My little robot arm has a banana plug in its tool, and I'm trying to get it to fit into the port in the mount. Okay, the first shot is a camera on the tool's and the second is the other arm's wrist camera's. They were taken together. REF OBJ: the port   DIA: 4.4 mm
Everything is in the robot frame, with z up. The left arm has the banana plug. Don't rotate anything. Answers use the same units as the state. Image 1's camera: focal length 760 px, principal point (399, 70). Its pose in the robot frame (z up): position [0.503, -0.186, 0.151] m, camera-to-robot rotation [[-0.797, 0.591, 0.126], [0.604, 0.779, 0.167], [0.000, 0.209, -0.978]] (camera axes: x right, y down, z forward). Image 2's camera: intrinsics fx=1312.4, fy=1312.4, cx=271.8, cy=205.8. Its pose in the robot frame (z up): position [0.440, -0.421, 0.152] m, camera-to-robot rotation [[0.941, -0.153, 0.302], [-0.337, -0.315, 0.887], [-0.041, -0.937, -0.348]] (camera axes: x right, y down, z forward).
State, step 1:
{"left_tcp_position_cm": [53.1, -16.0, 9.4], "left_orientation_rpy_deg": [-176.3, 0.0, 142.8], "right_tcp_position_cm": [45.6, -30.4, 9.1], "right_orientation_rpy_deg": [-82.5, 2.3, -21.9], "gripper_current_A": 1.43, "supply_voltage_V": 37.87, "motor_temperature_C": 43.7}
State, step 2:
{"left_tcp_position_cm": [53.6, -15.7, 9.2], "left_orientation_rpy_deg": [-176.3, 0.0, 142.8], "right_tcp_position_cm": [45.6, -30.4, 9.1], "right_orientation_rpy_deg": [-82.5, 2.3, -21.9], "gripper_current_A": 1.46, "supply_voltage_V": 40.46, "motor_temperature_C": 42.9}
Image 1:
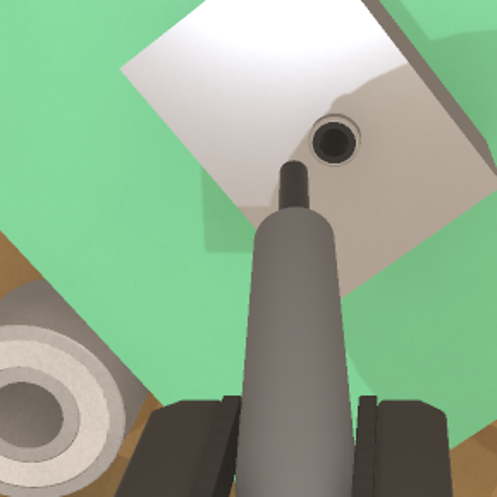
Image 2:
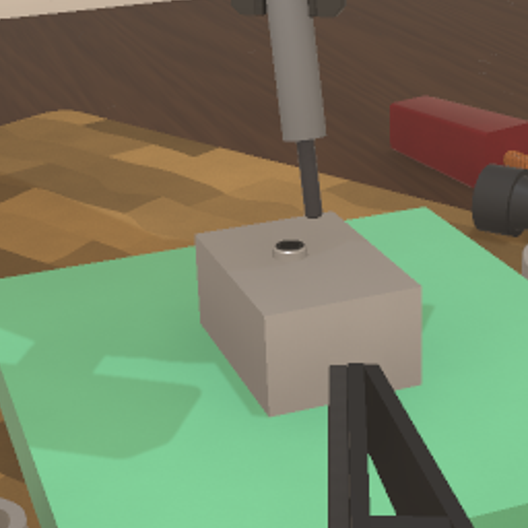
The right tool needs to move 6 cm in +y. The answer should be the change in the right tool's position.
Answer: [0.0, 6.0, 0.0]

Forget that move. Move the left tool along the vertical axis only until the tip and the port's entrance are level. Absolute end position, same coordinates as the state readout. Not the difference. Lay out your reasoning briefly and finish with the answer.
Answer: Now at [53.6, -15.7, 9.2]
Move by [0.0, 0.0, -0.6]
x: 53.6 + 0.0 = 53.6
y: -15.7 + 0.0 = -15.7
z: 9.2 - 0.6 = 8.6
So: [53.6, -15.7, 8.6]
